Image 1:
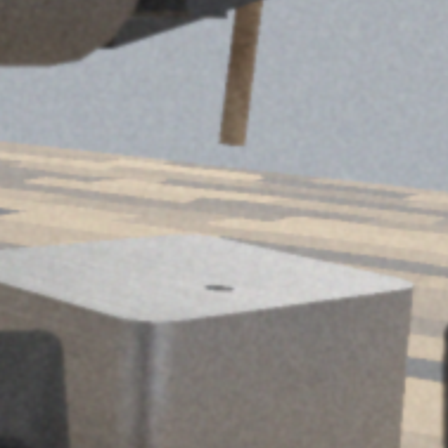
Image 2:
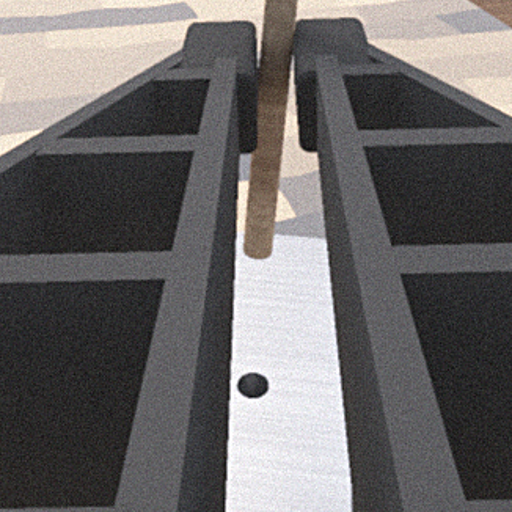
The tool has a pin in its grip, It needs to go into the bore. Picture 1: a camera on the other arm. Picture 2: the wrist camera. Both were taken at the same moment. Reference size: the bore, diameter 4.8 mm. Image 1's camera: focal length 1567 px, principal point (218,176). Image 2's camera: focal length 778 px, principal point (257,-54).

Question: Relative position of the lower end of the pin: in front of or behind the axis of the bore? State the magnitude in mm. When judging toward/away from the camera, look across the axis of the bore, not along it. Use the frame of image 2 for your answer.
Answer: 0.4 mm behind

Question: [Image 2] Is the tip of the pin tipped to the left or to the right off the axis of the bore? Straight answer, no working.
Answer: left

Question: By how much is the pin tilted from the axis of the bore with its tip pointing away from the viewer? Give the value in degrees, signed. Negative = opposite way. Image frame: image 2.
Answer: 0
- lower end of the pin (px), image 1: (231,144)
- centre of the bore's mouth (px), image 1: (219,288)
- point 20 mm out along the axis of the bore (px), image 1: (227,162)
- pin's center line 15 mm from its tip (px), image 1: (243,48)
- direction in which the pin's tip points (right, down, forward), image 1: [-0.12, 0.98, 0.16]
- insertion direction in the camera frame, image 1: [-0.07, 0.99, 0.12]
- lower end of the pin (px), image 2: (257,249)
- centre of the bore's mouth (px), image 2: (253,385)
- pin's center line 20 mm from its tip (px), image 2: (269,119)
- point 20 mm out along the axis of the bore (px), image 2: (255,269)
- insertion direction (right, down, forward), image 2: [-0.02, 0.96, 0.28]
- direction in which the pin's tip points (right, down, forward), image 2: [-0.08, 0.96, 0.27]
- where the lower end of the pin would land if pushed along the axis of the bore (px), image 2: (254,383)
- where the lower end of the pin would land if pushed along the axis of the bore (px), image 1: (222,288)
